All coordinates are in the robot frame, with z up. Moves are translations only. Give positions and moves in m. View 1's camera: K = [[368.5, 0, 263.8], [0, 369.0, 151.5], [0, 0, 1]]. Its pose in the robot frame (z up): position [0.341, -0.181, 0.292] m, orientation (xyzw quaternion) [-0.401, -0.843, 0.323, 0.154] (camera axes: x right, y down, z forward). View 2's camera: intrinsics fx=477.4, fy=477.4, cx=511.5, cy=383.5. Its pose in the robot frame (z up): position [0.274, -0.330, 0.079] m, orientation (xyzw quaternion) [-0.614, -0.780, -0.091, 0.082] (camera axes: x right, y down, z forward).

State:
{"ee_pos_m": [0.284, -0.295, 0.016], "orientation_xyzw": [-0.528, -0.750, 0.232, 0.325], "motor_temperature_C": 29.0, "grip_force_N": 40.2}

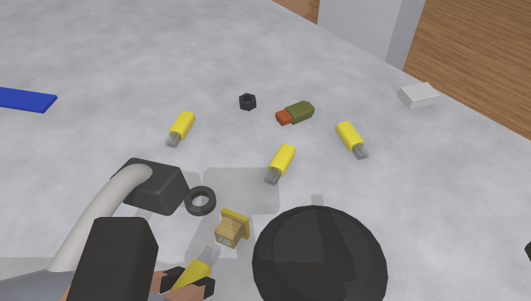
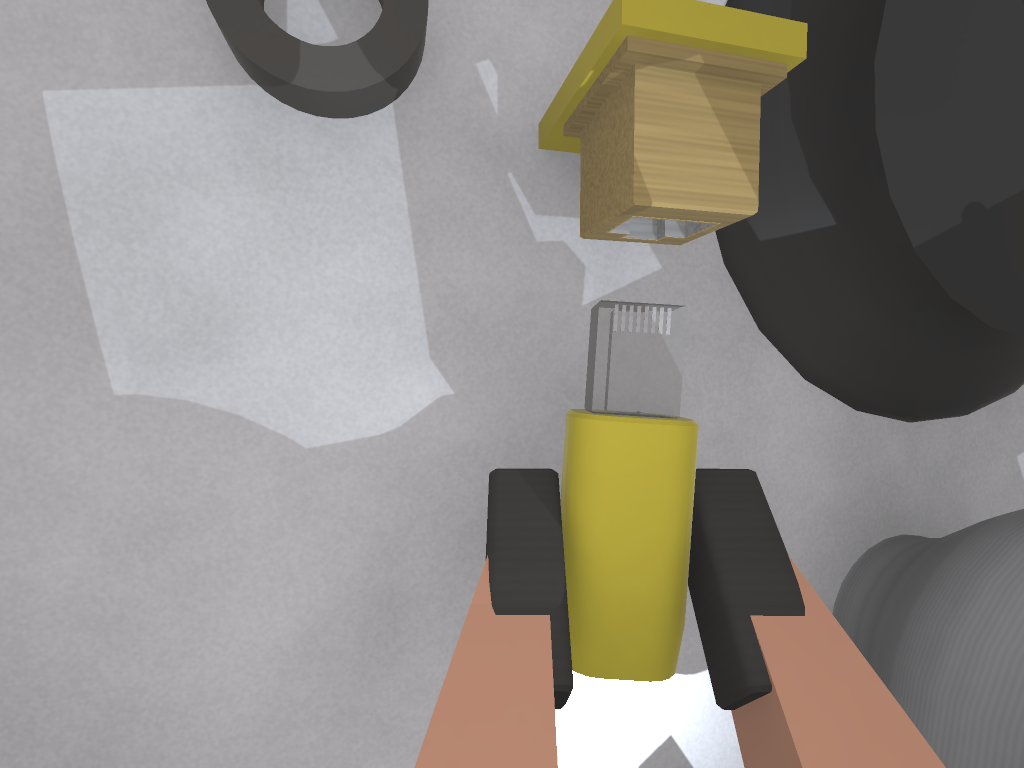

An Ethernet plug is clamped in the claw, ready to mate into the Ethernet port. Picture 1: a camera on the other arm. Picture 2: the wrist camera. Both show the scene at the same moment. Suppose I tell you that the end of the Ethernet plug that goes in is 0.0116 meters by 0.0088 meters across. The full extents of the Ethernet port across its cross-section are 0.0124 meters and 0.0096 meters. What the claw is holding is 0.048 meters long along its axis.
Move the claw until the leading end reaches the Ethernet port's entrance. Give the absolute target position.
[0.273, -0.294, 0.016]
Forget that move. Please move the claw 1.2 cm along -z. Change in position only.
[0.000, 0.000, -0.012]
